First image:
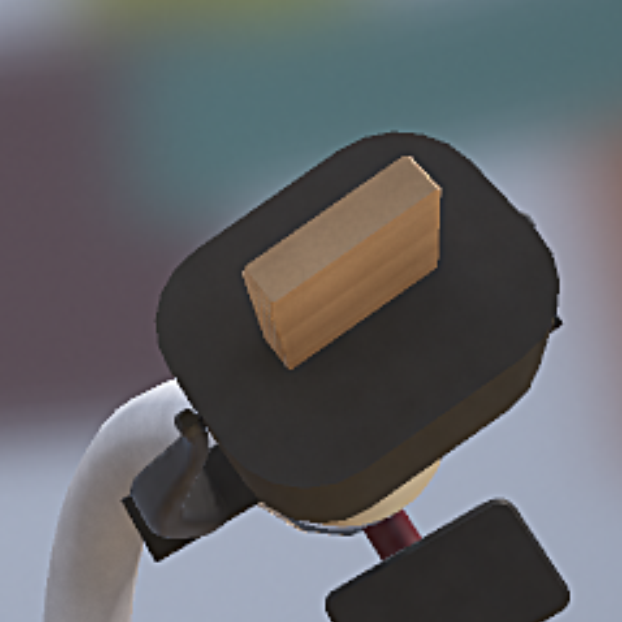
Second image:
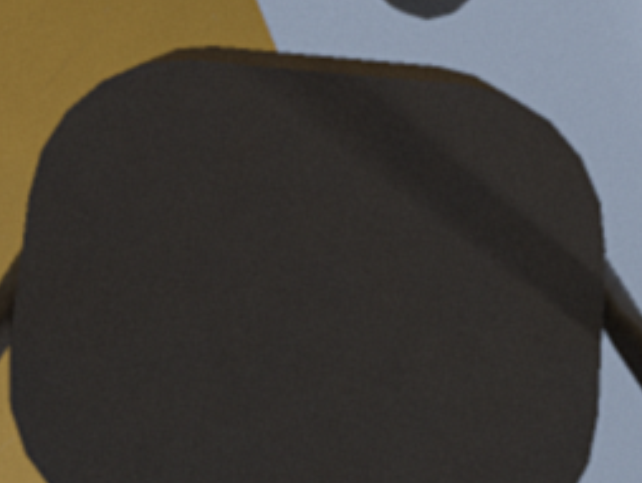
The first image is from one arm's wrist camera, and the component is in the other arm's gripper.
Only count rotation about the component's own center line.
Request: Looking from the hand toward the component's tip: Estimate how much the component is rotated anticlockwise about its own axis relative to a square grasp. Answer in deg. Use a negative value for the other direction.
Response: -5
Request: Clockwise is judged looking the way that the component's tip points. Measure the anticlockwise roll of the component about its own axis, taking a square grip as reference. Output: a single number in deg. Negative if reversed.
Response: -5
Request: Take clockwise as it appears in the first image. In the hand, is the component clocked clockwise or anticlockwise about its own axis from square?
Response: anticlockwise
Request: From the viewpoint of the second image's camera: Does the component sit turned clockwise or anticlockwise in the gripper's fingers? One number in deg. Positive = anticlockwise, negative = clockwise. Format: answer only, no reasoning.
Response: -5
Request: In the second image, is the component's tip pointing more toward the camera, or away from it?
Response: away
